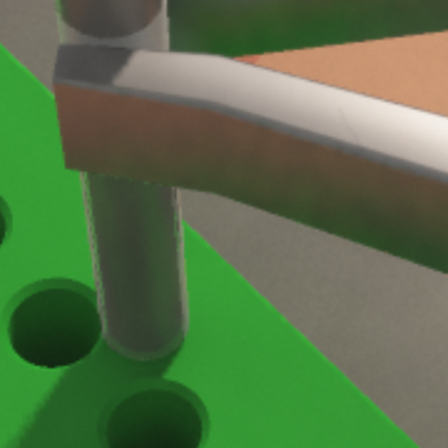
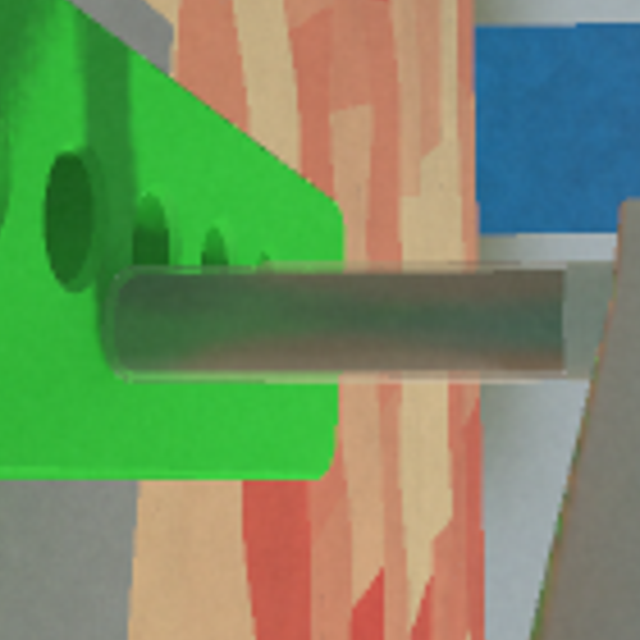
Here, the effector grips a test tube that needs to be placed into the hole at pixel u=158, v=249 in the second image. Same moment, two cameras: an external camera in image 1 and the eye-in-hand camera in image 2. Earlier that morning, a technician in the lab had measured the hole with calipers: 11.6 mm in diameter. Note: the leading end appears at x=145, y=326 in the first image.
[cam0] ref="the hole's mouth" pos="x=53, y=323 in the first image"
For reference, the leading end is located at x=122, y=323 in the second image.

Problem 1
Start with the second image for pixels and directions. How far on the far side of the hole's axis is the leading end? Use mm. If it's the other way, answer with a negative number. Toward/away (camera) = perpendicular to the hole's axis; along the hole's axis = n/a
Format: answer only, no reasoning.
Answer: -9
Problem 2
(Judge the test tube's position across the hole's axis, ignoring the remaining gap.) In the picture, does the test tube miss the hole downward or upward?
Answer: It misses downward in the picture.
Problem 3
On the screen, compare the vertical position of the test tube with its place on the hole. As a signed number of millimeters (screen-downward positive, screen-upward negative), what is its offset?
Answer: +7 mm
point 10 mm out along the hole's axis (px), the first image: x=46, y=280
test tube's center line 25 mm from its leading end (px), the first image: x=133, y=212
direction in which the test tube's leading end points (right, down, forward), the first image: [-0.02, 0.58, 0.82]
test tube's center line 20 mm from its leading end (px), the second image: x=332, y=322
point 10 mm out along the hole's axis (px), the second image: x=255, y=249
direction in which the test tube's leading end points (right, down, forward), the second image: [-1.00, 0.01, 0.05]
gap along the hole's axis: 0 mm
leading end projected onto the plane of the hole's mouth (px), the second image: x=121, y=323
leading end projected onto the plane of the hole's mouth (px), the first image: x=145, y=326
